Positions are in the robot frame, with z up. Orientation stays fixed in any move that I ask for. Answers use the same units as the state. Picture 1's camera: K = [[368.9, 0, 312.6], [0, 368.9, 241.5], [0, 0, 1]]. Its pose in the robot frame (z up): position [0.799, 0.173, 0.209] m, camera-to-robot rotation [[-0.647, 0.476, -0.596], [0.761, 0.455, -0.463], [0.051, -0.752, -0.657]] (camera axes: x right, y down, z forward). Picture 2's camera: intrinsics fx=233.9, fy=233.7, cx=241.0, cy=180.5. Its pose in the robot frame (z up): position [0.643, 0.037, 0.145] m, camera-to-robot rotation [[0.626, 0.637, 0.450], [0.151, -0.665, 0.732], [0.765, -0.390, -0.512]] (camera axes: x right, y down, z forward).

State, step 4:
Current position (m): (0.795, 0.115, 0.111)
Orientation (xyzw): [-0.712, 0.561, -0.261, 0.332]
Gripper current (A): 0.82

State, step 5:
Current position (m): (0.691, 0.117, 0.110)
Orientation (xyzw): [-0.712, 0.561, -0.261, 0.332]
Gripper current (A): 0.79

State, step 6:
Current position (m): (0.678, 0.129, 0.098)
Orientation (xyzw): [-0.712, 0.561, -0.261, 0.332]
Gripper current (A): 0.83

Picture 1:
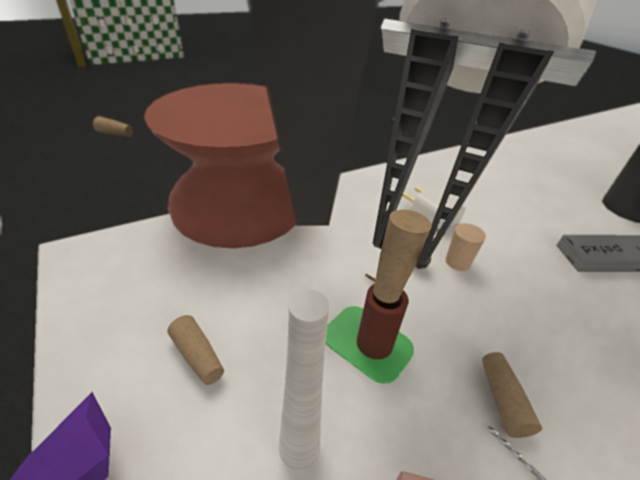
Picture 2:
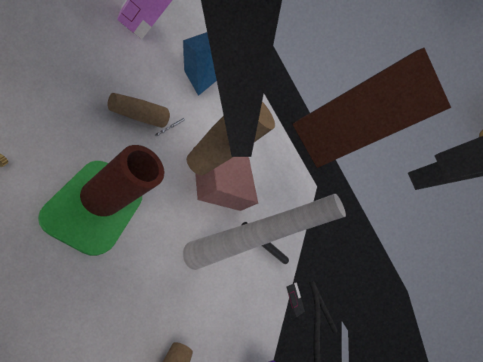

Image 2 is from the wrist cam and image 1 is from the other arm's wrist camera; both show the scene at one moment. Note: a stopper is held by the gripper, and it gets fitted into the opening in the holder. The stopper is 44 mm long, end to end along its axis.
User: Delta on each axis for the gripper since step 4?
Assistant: (-0.117, 0.014, -0.013)
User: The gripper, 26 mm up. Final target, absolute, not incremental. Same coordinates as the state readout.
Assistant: (0.678, 0.129, 0.124)
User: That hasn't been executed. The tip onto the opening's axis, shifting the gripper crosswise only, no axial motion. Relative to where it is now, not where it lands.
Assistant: (-0.017, -0.005, 0.000)
